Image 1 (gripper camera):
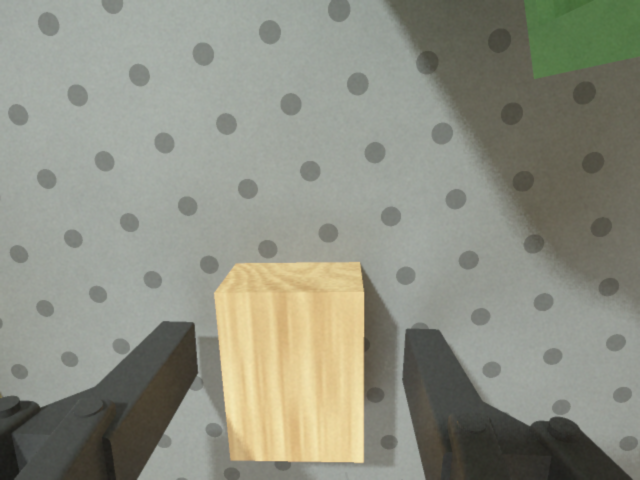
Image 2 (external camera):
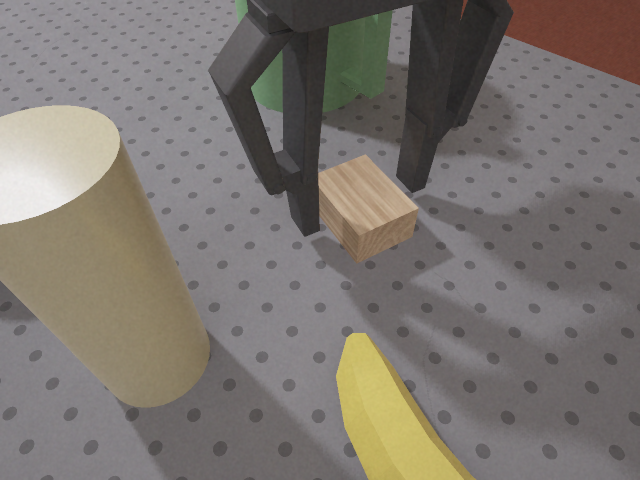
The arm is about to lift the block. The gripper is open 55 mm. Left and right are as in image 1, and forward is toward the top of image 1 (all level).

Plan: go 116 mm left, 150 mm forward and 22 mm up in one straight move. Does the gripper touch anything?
Yes
